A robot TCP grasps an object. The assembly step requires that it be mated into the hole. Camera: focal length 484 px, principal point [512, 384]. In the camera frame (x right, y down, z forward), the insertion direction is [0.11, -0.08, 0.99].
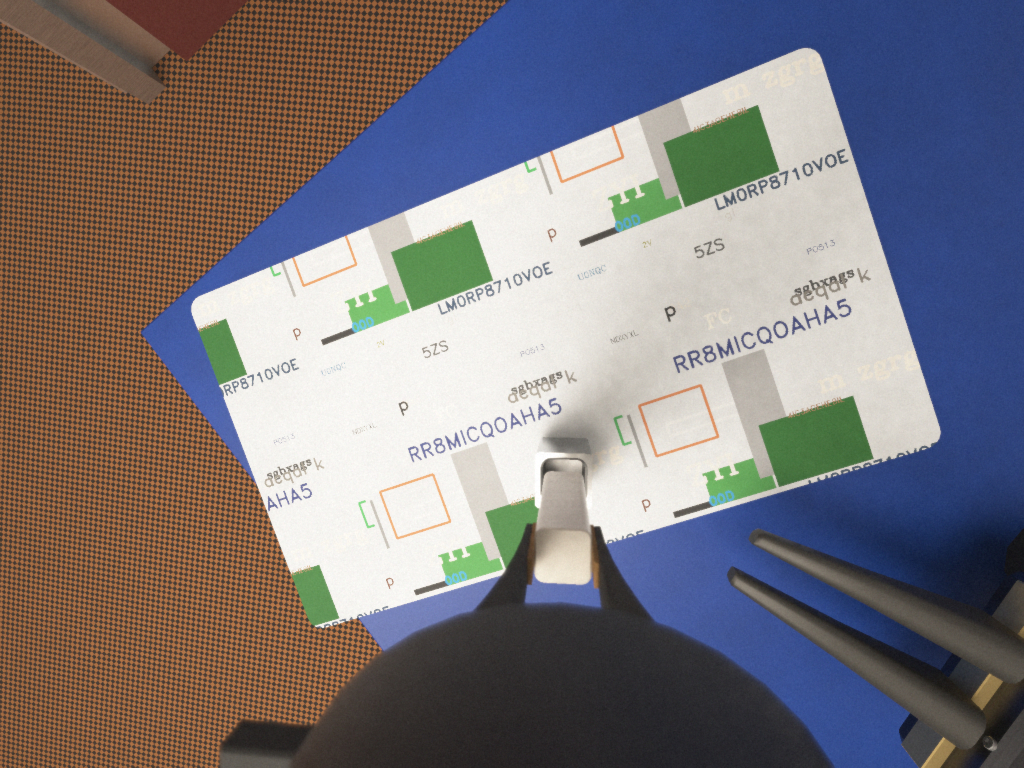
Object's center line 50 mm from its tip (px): [563, 531]
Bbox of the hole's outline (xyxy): [542, 459, 585, 502]
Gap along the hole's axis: 12.0 mm
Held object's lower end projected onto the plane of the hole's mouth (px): [563, 483]
